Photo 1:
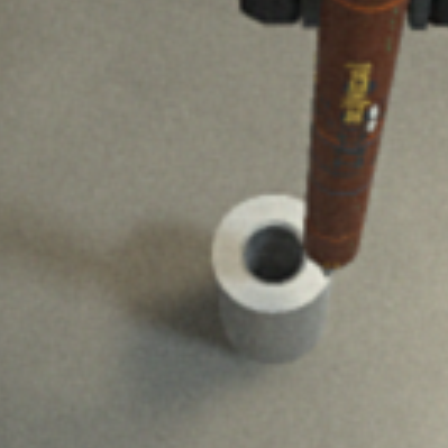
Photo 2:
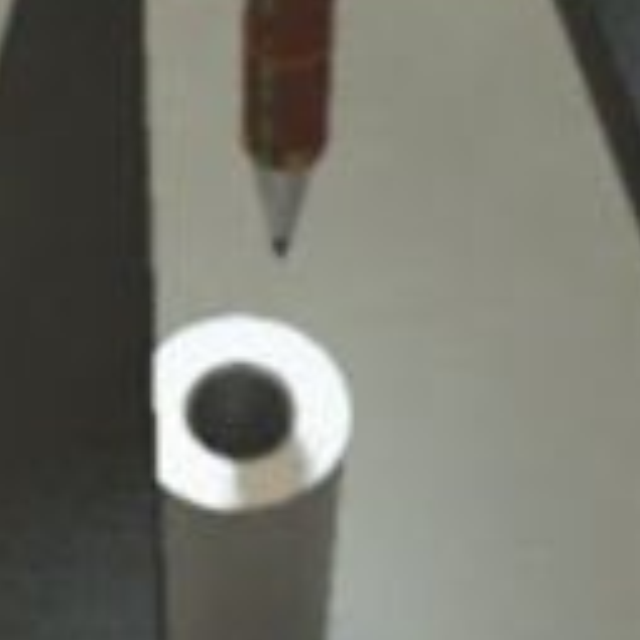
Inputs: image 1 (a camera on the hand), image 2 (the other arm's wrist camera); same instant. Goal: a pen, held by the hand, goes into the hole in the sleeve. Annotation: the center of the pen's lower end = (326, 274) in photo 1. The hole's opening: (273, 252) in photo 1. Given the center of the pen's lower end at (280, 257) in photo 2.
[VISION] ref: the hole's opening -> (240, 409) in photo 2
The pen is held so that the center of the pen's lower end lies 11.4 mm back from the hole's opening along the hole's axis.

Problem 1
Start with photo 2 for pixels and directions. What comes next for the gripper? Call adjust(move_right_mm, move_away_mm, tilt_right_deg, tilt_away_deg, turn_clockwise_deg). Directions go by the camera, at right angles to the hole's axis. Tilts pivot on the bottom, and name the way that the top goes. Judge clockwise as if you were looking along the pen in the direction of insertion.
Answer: adjust(-3.7, -12.3, 1, 0, 0)

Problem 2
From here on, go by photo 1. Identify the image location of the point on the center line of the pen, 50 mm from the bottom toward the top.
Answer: (339, 179)

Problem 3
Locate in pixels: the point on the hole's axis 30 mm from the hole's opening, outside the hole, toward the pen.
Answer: (273, 202)

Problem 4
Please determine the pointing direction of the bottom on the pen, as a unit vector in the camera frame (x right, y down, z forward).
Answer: [0.00, 0.25, 0.97]

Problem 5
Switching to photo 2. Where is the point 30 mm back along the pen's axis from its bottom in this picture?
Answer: (287, 69)

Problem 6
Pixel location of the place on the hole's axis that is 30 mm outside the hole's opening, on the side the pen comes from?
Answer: (248, 227)

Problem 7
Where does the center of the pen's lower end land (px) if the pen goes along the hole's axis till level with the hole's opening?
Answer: (276, 322)

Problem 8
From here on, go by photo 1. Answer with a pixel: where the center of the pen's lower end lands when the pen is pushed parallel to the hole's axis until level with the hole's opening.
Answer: (324, 291)

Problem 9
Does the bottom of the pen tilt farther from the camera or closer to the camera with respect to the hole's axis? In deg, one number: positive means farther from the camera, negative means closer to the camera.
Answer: -0.8
